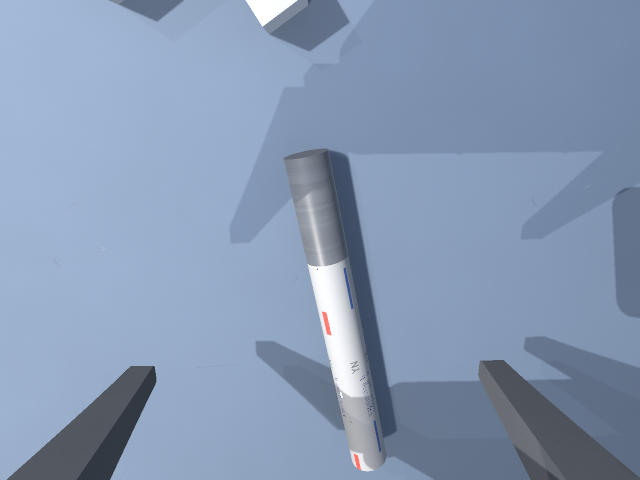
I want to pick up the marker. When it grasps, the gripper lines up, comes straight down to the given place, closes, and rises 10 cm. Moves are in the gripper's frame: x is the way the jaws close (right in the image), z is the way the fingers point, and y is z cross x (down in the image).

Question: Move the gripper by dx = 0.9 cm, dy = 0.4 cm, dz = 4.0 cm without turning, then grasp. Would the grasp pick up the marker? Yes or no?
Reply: Yes

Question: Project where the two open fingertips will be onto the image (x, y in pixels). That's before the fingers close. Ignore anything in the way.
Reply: (214, 318) and (465, 314)

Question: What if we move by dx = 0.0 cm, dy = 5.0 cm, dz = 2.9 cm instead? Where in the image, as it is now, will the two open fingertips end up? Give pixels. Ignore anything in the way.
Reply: (195, 431) and (440, 427)

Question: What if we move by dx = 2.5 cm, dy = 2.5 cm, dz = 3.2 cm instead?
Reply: (253, 374) and (505, 370)

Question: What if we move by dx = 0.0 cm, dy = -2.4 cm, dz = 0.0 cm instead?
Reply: (144, 305) and (487, 300)
